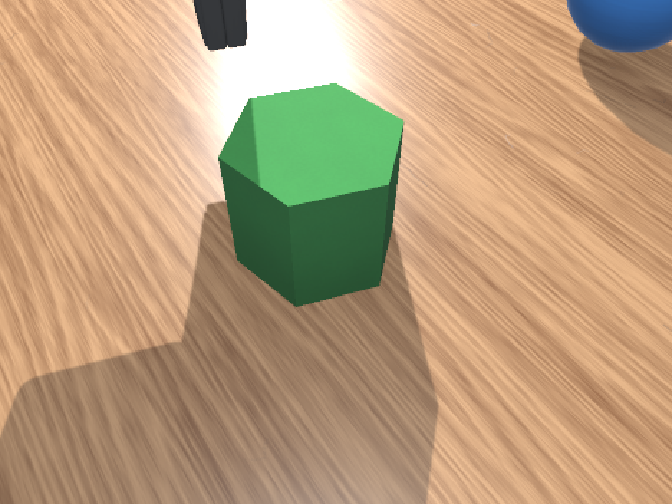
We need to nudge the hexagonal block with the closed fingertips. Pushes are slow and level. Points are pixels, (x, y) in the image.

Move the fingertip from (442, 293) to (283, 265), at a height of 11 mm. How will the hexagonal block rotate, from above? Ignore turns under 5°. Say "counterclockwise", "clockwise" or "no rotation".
clockwise
